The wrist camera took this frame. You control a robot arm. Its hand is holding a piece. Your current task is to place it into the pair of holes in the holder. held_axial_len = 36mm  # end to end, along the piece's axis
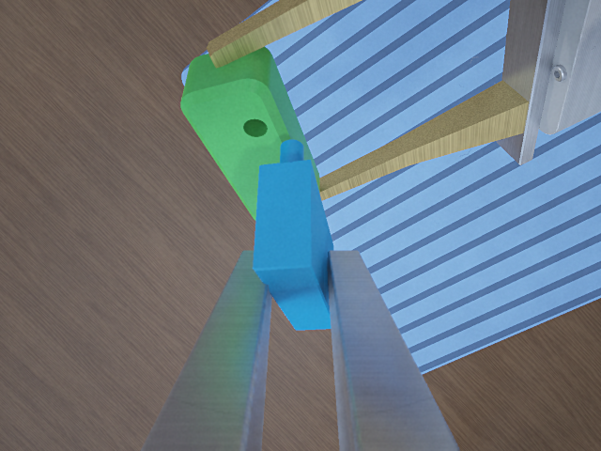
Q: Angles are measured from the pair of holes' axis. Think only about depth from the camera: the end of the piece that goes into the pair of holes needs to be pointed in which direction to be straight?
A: Away from the camera

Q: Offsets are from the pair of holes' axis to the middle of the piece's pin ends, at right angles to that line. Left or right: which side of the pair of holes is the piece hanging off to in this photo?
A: right

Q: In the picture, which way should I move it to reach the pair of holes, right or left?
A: left

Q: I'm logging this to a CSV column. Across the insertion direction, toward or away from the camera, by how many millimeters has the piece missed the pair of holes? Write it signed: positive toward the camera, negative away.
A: -1.4

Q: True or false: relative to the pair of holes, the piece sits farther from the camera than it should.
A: True

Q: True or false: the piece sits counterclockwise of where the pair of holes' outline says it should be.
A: False.

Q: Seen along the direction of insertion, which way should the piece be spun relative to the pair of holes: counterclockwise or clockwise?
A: It should be spun counterclockwise.

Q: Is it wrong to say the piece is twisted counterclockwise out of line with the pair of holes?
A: Yes

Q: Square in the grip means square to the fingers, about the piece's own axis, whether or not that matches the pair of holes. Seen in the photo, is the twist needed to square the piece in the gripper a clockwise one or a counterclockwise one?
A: It's a clockwise twist.
